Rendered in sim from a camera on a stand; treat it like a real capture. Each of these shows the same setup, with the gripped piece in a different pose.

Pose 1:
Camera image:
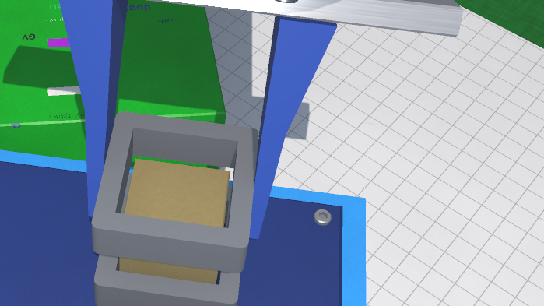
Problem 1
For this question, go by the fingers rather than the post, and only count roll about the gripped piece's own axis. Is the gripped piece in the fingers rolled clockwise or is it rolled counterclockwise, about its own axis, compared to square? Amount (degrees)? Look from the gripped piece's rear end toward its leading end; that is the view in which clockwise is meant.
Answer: 0°
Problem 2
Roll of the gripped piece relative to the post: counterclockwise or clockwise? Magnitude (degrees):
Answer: 0°
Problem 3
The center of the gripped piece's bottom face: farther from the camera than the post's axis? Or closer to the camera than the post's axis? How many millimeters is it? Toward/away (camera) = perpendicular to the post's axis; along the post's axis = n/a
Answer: 0 mm
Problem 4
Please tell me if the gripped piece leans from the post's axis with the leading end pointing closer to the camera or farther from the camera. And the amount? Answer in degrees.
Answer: 0°
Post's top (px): (176, 203)
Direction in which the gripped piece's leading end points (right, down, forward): [-0.03, 0.64, 0.76]

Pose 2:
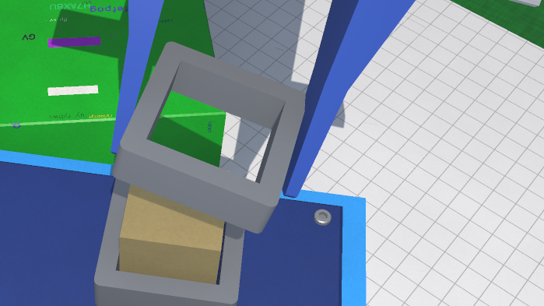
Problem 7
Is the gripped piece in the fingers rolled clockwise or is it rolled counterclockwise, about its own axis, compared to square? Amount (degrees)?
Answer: Clockwise, 10°
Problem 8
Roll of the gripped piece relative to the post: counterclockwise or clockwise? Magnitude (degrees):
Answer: Clockwise, 10°
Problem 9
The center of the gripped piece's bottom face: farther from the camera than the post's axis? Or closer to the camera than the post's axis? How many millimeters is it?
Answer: Farther, 3 mm
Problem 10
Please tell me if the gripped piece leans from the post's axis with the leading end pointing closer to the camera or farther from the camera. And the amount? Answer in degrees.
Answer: 0°
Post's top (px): (176, 203)
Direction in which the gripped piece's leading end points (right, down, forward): [-0.21, 0.61, 0.76]

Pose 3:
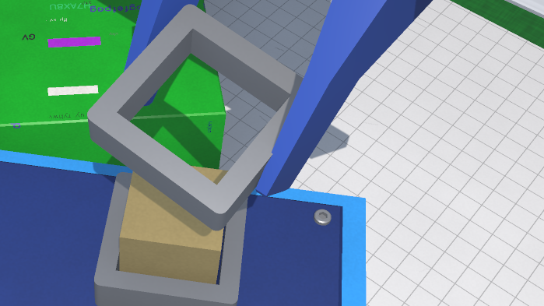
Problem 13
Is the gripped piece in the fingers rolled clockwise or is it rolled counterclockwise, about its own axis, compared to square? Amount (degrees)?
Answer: Counterclockwise, 2°
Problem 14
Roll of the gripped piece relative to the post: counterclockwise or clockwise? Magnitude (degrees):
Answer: Clockwise, 30°
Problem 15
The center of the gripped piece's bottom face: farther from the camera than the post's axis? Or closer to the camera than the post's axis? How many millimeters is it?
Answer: Closer, 1 mm
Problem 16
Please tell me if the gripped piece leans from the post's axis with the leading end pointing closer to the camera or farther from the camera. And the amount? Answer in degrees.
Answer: Farther, 16°
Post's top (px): (176, 203)
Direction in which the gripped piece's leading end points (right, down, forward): [-0.01, 0.42, 0.91]

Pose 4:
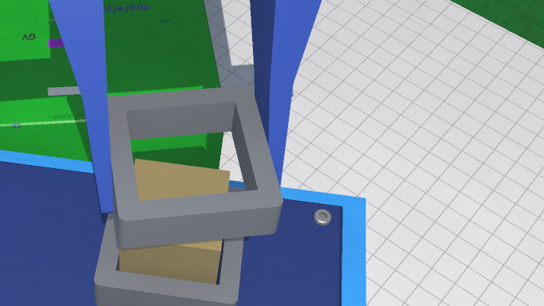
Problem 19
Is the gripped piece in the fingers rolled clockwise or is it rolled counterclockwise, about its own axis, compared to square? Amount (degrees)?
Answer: 0°
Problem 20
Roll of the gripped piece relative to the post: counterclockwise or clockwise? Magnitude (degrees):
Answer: Counterclockwise, 16°
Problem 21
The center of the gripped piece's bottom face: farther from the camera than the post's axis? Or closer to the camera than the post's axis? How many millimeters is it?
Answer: Closer, 2 mm
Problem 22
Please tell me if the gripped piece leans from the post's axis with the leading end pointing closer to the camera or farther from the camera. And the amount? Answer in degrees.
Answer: 0°
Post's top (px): (176, 203)
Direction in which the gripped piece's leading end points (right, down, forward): [-0.03, 0.64, 0.76]

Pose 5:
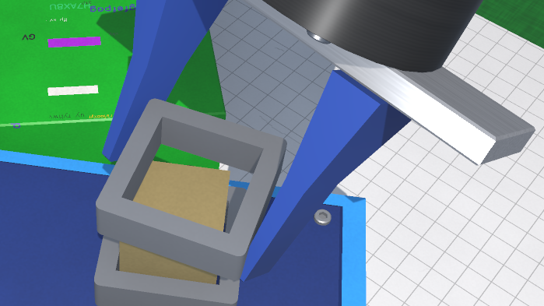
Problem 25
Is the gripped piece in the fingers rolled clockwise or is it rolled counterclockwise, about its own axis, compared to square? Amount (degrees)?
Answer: Counterclockwise, 27°
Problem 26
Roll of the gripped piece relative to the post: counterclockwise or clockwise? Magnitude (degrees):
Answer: Clockwise, 13°
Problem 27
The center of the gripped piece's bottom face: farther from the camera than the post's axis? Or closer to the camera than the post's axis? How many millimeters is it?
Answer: 0 mm
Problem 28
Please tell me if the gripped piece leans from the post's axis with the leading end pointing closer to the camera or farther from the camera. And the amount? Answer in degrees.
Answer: Farther, 1°
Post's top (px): (176, 203)
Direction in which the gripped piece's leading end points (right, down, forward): [-0.03, 0.63, 0.78]

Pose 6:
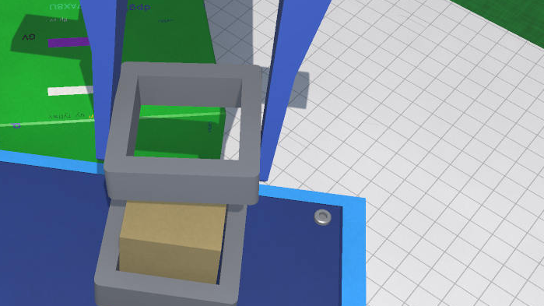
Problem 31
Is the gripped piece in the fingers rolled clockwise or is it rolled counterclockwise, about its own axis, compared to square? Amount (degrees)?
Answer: Counterclockwise, 3°
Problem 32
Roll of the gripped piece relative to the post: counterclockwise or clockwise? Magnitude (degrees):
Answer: Counterclockwise, 3°
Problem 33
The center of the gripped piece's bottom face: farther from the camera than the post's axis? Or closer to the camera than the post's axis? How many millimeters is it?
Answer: Farther, 12 mm
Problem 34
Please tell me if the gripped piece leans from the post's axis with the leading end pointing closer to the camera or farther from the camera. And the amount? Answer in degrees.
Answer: 0°
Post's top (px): (176, 203)
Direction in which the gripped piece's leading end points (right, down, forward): [0.06, 0.65, 0.76]

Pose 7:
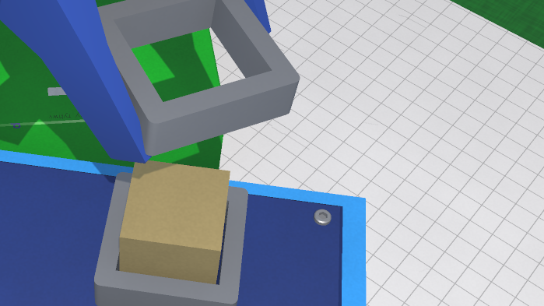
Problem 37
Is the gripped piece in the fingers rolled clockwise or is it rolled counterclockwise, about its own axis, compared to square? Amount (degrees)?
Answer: Clockwise, 29°
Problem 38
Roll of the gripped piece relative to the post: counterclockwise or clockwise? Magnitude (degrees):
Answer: Counterclockwise, 33°
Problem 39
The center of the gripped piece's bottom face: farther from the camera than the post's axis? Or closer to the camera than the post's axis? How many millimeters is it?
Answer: Farther, 11 mm
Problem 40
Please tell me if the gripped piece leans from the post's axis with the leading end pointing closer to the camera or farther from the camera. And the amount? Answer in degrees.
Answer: 0°
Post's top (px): (176, 203)
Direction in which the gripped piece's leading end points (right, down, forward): [-0.09, 0.64, 0.76]

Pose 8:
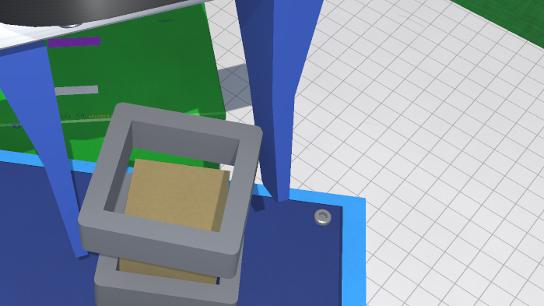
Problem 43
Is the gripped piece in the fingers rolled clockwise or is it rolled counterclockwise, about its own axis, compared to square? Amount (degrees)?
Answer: Clockwise, 30°
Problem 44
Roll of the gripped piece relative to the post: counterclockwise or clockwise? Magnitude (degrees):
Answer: Clockwise, 5°
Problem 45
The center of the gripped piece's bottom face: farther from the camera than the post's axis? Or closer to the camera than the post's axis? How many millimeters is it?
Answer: Closer, 5 mm
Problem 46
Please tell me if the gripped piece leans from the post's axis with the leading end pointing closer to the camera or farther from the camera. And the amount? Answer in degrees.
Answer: Farther, 2°
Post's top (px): (176, 203)
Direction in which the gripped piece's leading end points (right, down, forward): [0.00, 0.61, 0.79]
